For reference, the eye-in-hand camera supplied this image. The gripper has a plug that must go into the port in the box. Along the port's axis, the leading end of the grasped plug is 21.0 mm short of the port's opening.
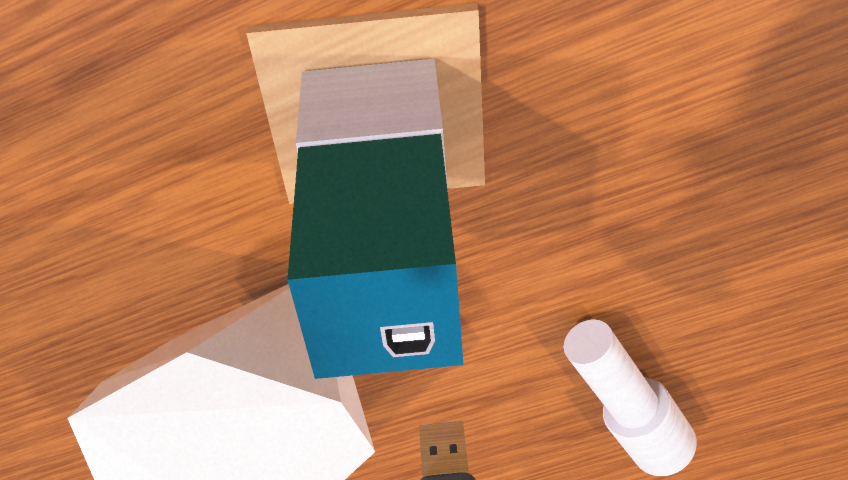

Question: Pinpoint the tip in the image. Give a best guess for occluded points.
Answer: x=442, y=433
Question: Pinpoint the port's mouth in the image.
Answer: x=408, y=340
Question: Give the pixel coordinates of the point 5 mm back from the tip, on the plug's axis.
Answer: x=444, y=457
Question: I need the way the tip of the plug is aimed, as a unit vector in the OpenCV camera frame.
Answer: [-0.06, -0.69, 0.72]
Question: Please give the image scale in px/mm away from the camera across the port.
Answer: 3.2
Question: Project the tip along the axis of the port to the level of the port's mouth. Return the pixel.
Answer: x=434, y=344
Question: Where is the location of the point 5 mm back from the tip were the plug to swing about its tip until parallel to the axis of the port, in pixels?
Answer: x=444, y=457
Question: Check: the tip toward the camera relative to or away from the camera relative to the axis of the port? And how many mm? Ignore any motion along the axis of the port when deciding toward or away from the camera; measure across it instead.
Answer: 2 mm away
